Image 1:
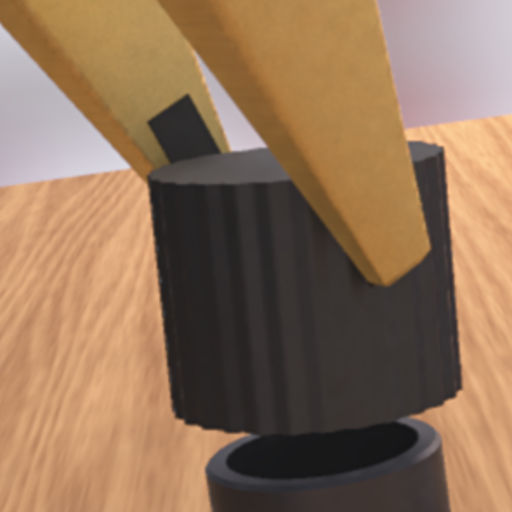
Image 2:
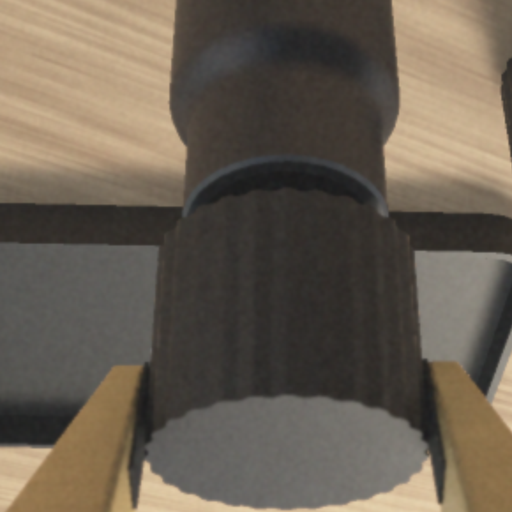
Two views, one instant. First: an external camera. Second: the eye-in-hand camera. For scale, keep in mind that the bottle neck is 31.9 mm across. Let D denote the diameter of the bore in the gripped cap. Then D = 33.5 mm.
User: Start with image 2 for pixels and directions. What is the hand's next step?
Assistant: Tilt the gripped cap's tail end 3 deg toward the camera, pivoting on its leading end. Then guide it straight on.
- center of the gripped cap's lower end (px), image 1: (317, 396)
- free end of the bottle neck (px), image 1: (322, 447)
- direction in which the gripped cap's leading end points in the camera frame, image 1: [0.09, 0.98, 0.20]
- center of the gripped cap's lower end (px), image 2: (286, 265)
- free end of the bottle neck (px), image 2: (285, 226)
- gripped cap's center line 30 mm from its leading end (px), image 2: (287, 448)
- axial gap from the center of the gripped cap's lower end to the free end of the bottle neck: 7.1 mm
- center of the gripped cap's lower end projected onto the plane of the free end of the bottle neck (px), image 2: (286, 228)
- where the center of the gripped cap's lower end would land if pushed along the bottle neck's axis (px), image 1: (324, 446)
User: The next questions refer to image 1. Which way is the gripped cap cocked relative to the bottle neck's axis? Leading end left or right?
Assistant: left
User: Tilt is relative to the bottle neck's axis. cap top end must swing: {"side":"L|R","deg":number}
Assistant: {"side":"L","deg":3}
